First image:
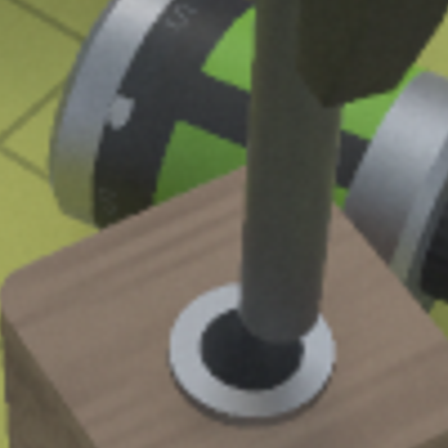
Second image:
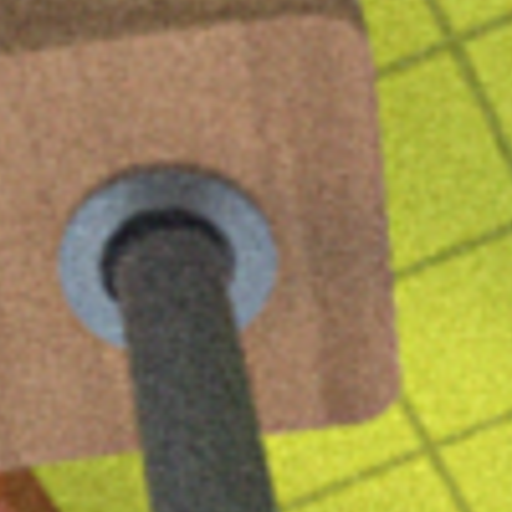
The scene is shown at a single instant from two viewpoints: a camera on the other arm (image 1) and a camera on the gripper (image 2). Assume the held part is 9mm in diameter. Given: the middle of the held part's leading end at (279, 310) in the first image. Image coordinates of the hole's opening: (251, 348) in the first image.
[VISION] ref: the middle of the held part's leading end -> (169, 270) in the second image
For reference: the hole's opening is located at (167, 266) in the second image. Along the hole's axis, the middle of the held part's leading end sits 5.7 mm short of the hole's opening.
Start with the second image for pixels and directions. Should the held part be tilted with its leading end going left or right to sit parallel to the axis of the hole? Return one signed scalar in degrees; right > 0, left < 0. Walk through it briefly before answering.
Leading end at (169, 270)
20 mm back along its center line: (196, 418)
If it were straight, that would be at (169, 406)
The difference has a component of 27.4 px right
At about 13.6 px/mm, that's 27.4 / 13.6 = 2.0 mm
Its back end leans asin(2.0 / 20) = 6° that way, so its leading end points left
Answer: +6

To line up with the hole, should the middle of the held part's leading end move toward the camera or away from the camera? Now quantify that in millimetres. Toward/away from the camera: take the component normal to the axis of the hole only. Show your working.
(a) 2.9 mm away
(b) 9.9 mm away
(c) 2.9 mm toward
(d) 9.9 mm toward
The second image: leading end at (169, 270), hole at (167, 266)
The first image: leading end at (279, 310), hole at (251, 348)
Let g be the gap along the axis, d the offset away from the second image's camera, and s the offset to the right in the second image
s ≈ 0.1 mm
In the second image it looks 0.3 mm out along the axis: 0.5 g + 0.86 d = 0.3
In the first image it looks 4.3 mm out along the axis: 0.59 g - 0.38 d - 0.71 s = 4.3
Solving: g = 5.6 mm, d = -2.9 mm
Answer: a

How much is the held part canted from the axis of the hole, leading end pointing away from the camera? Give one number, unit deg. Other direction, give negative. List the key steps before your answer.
If it were straight, the held part would be seen about 30° from end-on
It's seen about 34° from end-on
Its back end leans 34 - 30 = 4° away from the camera, so its leading end points toward the camera
Answer: -4
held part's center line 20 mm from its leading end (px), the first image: (287, 212)
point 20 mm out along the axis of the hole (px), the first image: (260, 235)
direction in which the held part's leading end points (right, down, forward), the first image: [-0.06, 0.55, 0.84]
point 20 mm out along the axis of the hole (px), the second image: (167, 396)
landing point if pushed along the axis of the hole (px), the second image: (168, 237)
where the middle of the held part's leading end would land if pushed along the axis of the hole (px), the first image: (276, 341)

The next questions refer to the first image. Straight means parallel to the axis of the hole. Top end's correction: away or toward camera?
away

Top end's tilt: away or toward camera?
toward
